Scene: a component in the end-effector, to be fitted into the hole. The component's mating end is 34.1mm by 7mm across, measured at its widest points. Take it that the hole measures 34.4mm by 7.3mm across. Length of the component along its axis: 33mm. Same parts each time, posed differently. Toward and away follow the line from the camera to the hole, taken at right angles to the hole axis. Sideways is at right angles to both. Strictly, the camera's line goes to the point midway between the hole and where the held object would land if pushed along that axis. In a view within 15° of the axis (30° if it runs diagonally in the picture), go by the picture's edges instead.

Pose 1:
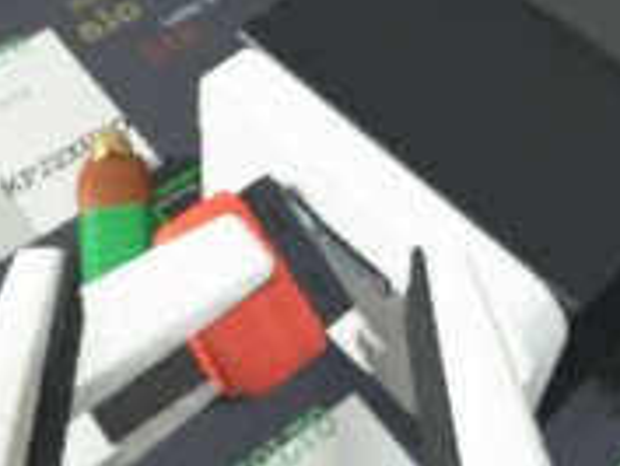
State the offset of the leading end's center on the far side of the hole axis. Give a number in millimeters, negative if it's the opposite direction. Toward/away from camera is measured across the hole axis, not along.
0.4
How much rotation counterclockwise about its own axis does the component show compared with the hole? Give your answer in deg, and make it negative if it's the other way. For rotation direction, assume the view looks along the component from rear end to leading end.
-30.3
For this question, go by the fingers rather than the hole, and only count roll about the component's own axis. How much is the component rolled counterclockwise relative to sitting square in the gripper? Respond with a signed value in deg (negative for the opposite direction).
-30.3
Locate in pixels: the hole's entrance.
(330, 236)
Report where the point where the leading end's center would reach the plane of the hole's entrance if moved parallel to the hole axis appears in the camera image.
(322, 228)
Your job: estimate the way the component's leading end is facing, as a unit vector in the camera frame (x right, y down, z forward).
[0.76, -0.43, 0.49]

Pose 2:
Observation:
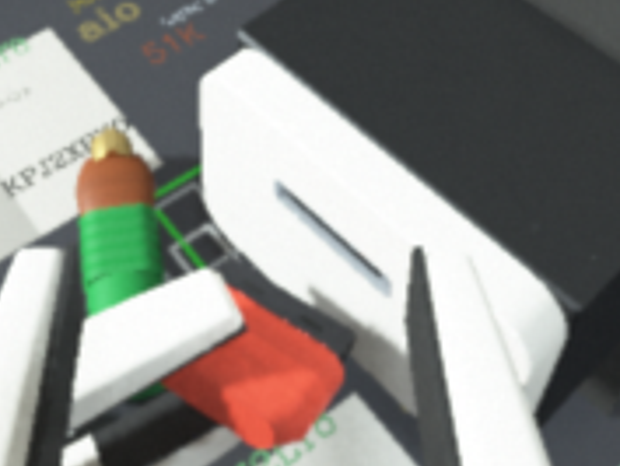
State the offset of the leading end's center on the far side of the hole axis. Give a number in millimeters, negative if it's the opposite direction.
18.1
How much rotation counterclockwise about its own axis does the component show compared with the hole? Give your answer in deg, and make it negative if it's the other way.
-0.5
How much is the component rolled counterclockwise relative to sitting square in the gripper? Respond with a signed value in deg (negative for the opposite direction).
-23.3
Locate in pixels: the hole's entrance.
(330, 236)
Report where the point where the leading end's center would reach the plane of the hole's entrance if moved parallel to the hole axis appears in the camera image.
(319, 275)
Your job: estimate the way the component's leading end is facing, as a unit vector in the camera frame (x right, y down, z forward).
[0.53, -0.40, 0.75]

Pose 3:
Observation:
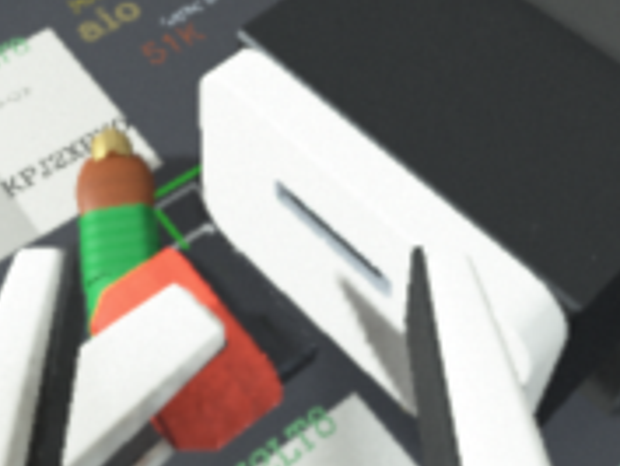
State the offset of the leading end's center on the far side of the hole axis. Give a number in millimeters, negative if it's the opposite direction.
-2.5
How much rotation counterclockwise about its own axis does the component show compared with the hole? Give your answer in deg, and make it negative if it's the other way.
0.0
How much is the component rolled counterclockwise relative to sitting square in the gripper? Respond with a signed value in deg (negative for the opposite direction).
0.0
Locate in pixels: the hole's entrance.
(330, 236)
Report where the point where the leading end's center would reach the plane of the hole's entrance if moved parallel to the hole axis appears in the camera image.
(334, 233)
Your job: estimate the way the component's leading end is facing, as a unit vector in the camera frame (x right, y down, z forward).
[0.80, -0.43, 0.42]

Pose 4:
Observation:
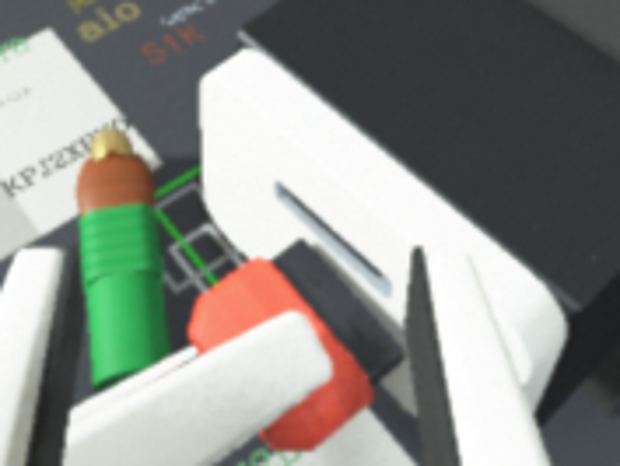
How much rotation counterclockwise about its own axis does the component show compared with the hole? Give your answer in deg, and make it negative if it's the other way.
-1.2
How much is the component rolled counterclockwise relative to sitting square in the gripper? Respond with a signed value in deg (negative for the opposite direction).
27.0
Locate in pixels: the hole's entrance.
(330, 236)
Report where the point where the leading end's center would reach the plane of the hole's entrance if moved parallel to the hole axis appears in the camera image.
(361, 287)
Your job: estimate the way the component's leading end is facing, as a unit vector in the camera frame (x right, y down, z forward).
[0.80, -0.49, 0.35]

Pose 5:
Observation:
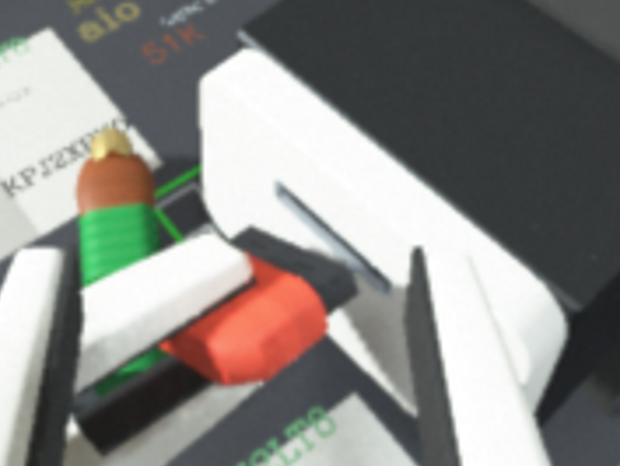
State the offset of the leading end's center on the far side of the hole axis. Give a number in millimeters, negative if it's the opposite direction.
-2.5
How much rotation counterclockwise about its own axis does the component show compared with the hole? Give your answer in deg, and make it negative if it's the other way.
29.8
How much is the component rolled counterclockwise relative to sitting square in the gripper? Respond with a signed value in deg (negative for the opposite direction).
0.0
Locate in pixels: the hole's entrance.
(330, 236)
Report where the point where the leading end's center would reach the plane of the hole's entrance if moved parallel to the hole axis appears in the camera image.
(332, 231)
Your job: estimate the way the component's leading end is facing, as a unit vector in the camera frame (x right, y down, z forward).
[0.75, -0.40, 0.52]
